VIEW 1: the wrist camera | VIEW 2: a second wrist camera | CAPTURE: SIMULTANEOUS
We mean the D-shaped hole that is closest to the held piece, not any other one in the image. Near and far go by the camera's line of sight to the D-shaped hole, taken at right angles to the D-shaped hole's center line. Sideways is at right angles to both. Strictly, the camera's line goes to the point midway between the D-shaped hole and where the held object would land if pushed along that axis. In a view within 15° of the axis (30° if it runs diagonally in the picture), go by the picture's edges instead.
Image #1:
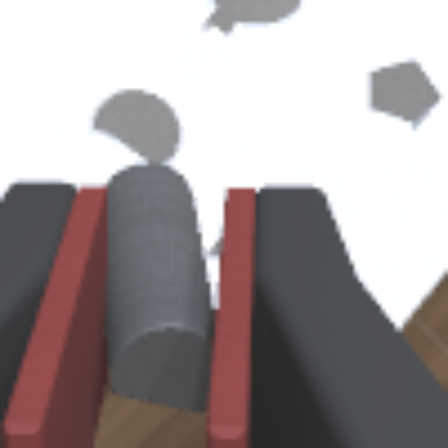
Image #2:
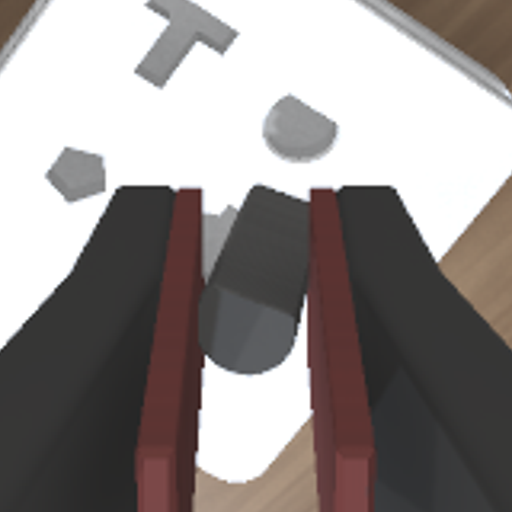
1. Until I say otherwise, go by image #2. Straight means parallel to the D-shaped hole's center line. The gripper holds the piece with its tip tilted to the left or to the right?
The tip is tilted to the right.

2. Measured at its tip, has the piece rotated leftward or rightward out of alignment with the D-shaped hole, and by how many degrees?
Rightward, 10°
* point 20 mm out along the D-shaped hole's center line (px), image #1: (100, 197)
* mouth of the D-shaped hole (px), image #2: (302, 126)
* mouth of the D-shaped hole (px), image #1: (134, 136)
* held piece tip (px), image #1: (146, 205)
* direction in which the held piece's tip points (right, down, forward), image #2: [0.14, -0.14, 0.98]
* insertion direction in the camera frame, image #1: [0.08, -0.10, 0.99]

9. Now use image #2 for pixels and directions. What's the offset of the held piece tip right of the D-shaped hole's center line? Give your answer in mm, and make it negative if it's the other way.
-5

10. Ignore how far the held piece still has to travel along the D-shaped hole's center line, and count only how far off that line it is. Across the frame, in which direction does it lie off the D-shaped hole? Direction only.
left

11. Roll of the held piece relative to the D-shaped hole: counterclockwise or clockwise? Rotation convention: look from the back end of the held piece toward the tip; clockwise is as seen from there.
counterclockwise

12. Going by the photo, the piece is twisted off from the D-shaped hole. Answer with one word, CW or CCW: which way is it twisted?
CCW
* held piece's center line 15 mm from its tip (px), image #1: (156, 290)

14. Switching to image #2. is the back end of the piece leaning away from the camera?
no

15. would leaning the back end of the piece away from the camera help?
yes
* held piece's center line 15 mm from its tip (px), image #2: (264, 269)
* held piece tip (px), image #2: (282, 215)
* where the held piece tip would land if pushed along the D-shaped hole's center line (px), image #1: (178, 136)
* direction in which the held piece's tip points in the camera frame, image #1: [-0.13, -0.26, 0.96]
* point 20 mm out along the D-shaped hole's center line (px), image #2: (323, 203)
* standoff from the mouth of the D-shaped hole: 22 mm
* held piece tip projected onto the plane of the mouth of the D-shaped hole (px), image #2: (264, 129)
